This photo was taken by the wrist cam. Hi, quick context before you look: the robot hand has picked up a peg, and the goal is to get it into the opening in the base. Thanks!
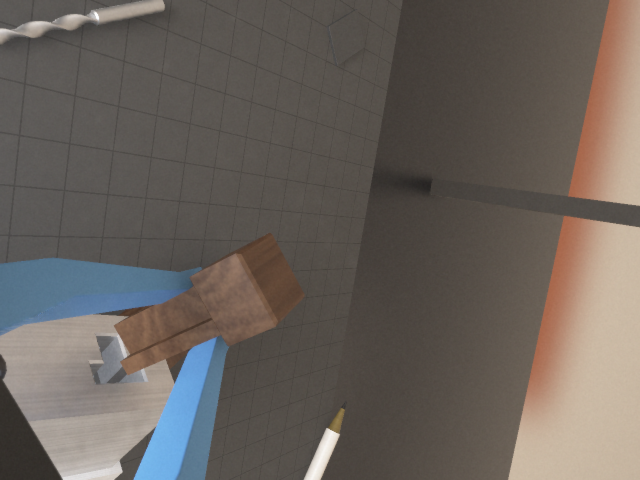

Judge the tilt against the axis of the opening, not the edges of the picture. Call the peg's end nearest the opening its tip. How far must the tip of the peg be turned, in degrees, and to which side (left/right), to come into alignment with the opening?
15 degrees, right

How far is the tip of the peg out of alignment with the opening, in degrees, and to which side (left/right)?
15 degrees, left

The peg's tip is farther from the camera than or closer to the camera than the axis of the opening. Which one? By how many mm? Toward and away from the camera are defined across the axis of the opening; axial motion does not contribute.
farther, 0.9 mm

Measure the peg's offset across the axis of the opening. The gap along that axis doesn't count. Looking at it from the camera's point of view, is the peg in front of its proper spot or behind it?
behind

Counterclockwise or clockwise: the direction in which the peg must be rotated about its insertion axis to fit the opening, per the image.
clockwise

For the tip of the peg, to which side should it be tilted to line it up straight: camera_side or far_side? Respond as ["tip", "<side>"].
["tip", "camera_side"]

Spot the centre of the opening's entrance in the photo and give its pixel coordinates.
(115, 357)

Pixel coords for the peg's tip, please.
(131, 342)

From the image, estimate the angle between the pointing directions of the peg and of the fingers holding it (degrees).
73°

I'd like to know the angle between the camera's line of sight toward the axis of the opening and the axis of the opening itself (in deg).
46°

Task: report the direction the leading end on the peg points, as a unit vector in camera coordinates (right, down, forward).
[-0.82, 0.40, 0.40]

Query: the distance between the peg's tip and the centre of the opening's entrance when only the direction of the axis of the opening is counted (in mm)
9.1 mm

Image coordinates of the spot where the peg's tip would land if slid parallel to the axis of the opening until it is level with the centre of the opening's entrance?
(117, 357)

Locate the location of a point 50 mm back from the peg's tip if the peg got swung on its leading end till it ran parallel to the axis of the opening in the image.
(216, 254)
